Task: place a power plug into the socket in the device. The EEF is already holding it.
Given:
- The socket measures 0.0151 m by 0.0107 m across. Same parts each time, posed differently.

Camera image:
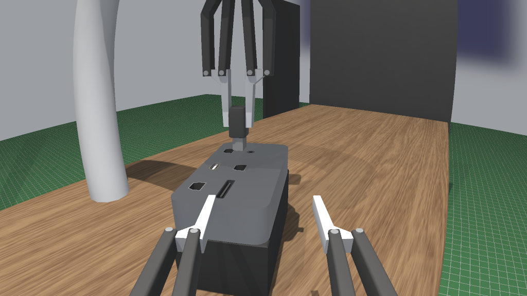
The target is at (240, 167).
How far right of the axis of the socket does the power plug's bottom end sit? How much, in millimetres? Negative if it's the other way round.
0.0
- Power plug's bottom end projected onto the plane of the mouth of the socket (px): (240, 167)
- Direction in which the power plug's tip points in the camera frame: [0.00, 0.95, 0.30]

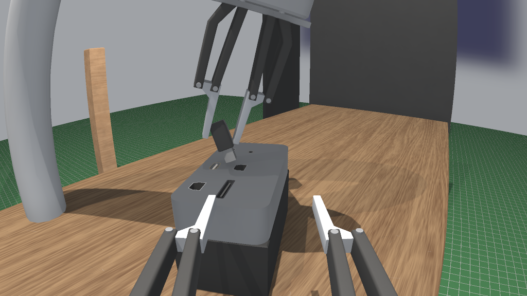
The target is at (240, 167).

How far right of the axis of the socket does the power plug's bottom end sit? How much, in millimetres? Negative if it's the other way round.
-8.1
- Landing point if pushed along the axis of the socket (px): (231, 165)
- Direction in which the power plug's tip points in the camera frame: [0.34, 0.92, 0.17]

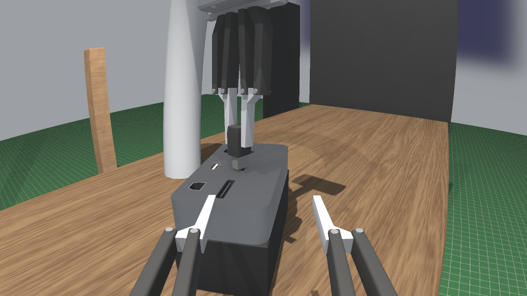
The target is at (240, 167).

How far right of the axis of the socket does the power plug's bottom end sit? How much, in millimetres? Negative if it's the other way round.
-0.1
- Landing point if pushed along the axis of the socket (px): (240, 169)
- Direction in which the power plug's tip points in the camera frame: [0.00, 0.95, 0.30]

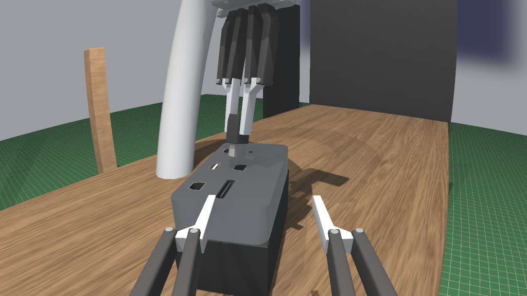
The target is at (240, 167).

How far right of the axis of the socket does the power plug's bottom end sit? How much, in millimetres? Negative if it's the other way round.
-3.7
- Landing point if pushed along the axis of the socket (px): (236, 166)
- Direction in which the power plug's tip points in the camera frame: [-0.10, 0.99, 0.10]

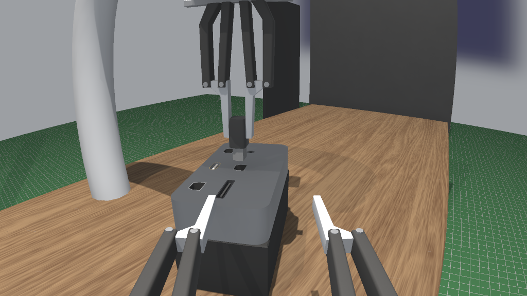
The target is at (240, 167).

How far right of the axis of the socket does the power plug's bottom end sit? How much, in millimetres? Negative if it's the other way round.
0.0
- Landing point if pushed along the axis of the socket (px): (240, 167)
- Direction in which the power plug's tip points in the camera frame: [0.00, 0.95, 0.30]

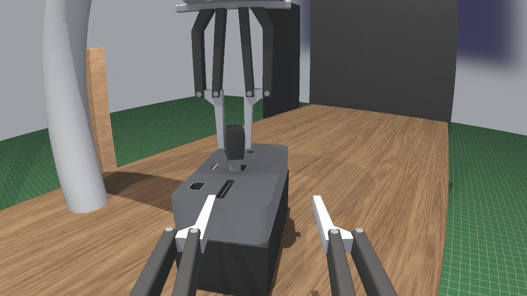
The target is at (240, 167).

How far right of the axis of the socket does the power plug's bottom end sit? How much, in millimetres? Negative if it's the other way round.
-6.0
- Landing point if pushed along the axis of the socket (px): (233, 170)
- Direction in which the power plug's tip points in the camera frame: [-0.07, 0.92, 0.38]

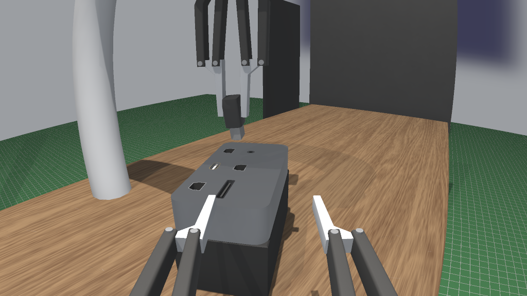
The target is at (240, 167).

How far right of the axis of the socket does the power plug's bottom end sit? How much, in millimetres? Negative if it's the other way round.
-1.0
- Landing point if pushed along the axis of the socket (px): (238, 165)
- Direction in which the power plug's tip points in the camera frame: [0.13, 0.90, 0.41]

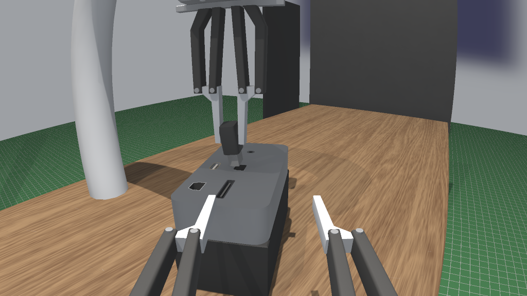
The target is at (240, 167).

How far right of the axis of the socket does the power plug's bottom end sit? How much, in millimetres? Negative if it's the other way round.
-3.7
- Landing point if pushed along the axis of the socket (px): (236, 167)
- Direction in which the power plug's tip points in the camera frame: [0.14, 0.91, 0.39]
